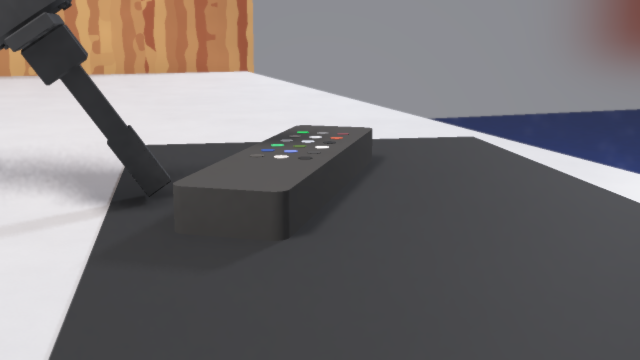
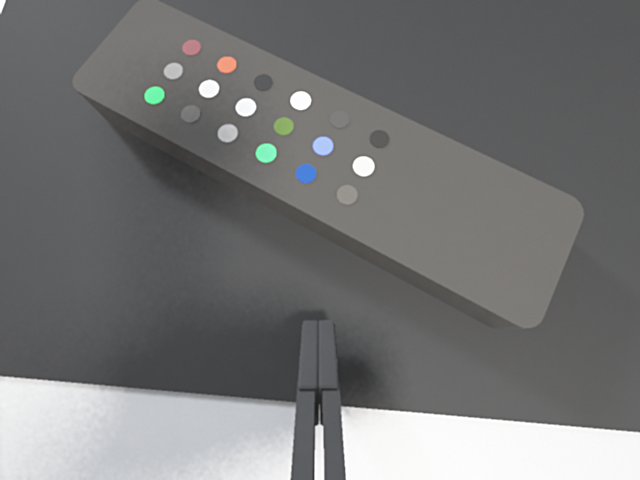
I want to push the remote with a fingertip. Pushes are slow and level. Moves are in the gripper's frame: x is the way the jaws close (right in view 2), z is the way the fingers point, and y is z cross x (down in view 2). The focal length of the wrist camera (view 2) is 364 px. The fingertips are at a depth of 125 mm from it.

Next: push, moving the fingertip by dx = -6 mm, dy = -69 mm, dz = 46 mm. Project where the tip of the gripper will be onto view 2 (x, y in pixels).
[300, 122]

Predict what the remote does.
It slides along with almost no turn.
